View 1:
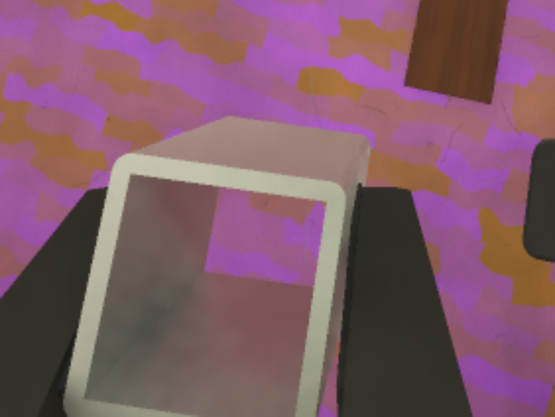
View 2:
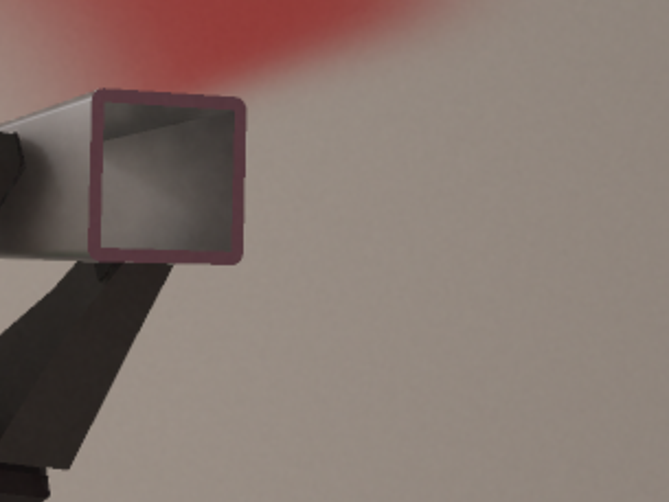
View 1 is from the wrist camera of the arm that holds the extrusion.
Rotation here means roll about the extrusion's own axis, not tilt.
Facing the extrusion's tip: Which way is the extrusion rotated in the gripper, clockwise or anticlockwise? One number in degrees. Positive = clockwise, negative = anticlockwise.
-8
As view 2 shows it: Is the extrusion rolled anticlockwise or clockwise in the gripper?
Anticlockwise
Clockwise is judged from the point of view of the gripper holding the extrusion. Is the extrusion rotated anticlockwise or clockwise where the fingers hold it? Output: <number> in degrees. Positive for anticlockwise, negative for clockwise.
-8
